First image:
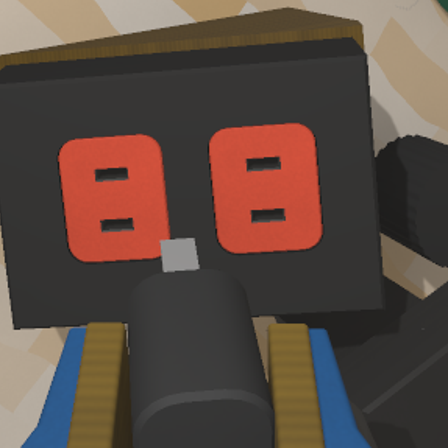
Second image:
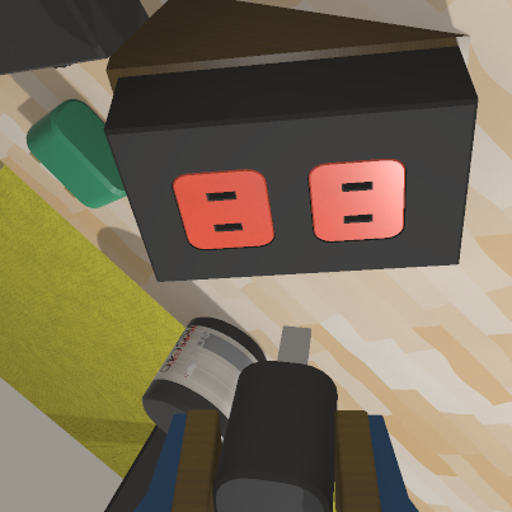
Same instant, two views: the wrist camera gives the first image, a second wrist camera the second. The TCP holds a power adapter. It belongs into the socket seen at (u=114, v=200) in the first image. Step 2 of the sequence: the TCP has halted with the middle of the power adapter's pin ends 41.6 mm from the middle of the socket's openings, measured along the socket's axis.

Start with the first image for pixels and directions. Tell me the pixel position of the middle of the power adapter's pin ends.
(178, 268)

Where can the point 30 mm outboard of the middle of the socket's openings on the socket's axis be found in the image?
(95, 256)

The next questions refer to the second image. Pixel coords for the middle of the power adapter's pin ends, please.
(297, 349)

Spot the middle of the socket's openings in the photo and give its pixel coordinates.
(357, 203)

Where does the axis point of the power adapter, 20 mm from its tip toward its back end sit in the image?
(287, 422)

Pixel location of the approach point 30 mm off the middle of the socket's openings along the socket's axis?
(370, 297)

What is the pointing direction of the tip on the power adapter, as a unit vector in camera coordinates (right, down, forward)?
[0.18, -0.45, 0.87]

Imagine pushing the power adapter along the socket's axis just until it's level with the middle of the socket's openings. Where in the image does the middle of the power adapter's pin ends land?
(292, 212)

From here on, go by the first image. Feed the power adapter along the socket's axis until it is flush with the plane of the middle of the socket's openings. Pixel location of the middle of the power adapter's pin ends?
(186, 187)

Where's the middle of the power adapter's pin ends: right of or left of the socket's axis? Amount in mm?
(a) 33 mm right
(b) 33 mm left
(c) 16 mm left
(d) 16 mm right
d

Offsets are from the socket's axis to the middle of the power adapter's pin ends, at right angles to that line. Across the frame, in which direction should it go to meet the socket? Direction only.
left

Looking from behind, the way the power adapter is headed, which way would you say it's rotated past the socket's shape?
Clockwise.

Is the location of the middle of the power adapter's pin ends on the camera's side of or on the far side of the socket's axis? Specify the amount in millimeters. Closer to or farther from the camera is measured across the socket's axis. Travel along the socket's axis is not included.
Camera's side, 7 mm

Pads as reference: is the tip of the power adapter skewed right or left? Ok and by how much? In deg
Left, 7.1 degrees

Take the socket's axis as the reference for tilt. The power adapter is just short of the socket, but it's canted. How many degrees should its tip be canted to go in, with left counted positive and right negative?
-10.8°

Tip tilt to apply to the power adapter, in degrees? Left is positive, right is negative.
-10.8°

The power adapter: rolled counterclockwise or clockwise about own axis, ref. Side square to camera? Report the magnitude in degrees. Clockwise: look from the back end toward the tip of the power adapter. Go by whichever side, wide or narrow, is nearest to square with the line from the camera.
Clockwise, 4.6 degrees

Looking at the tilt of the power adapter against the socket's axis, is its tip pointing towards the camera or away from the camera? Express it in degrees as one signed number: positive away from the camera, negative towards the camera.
-11.9
